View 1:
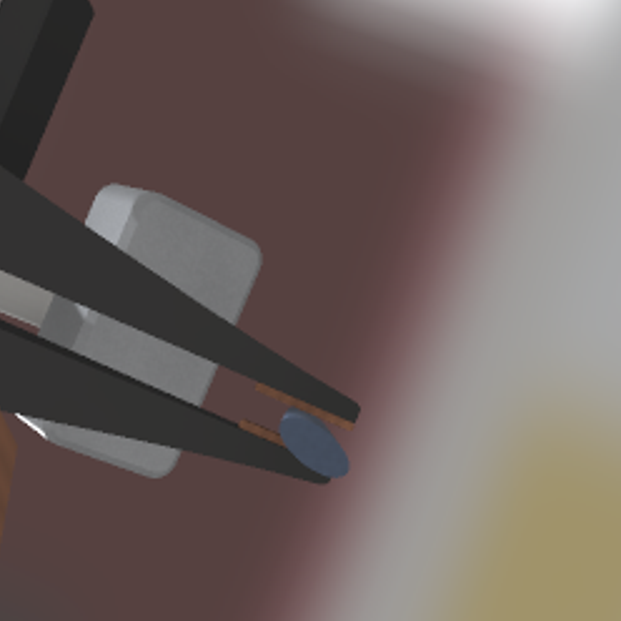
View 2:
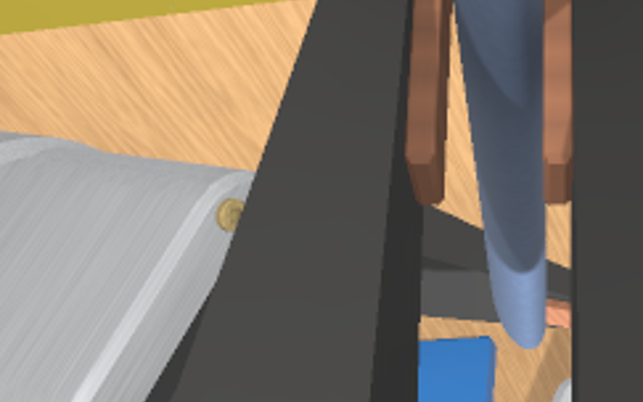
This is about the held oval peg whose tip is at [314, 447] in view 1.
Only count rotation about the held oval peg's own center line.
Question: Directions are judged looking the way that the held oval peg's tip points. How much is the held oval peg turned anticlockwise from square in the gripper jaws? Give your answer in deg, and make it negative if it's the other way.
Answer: 15
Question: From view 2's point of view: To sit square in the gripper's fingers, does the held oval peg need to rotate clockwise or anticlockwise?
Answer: clockwise
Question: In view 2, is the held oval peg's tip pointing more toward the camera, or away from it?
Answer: away
